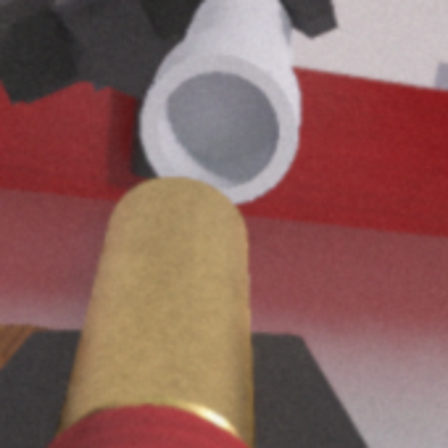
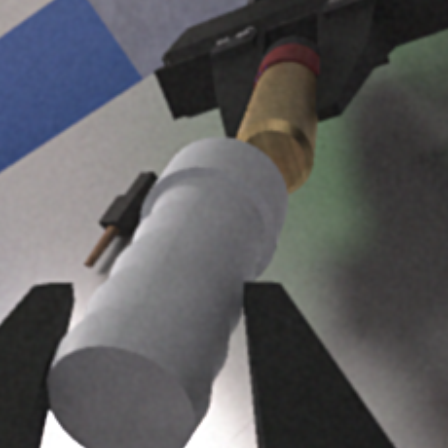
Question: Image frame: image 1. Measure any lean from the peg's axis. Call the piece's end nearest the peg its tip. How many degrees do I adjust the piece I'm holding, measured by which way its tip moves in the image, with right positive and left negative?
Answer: 4°

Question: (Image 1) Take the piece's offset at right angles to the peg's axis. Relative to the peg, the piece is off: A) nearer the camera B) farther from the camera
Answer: A

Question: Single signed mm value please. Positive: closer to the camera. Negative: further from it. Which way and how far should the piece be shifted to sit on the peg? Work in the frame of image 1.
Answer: -6

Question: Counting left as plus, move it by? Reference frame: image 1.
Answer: 5 mm

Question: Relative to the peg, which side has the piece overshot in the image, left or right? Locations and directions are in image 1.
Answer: Right
